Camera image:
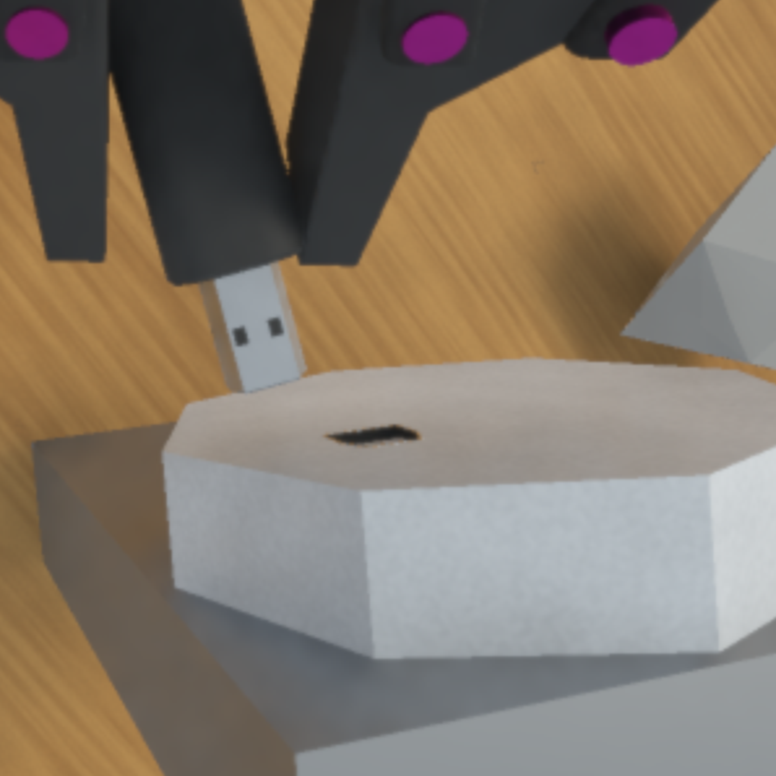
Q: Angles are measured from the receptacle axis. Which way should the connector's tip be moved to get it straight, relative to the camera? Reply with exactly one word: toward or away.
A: toward

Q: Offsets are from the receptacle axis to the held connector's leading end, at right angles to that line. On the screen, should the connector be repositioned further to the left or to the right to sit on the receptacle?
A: It should be repositioned further to the right.

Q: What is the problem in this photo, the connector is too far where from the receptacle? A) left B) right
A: A

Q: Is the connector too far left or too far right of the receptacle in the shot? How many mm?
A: Left, 10 mm

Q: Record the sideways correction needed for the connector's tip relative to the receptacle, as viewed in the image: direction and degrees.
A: Left, 10°

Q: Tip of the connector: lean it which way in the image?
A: Left

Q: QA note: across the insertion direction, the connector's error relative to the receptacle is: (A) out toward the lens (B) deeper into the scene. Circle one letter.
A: A
